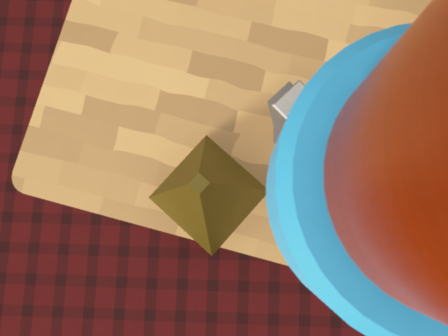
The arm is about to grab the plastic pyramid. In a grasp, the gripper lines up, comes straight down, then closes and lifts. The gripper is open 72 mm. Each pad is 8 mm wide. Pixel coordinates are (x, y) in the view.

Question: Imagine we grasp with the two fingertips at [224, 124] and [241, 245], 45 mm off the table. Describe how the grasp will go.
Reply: It slips out as the fingers close.
